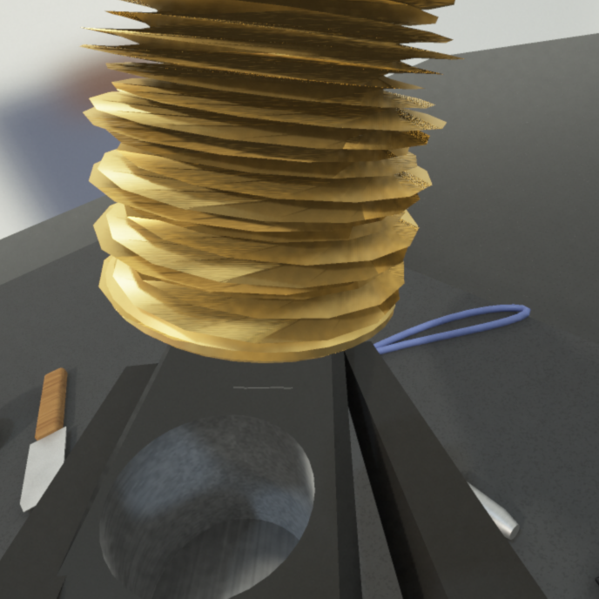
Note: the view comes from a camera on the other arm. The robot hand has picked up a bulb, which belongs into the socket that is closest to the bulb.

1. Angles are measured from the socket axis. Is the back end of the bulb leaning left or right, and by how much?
Right, 10°

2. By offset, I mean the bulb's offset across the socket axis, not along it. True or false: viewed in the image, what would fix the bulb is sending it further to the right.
False

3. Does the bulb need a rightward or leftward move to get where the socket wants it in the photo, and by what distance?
Leftward, 8.7 mm

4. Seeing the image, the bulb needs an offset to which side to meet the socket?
The left

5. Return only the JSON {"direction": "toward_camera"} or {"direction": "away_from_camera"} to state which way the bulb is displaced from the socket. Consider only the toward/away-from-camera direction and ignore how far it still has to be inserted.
{"direction": "toward_camera"}

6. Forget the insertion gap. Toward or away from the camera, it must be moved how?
Away from the camera

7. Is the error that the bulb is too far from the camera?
No
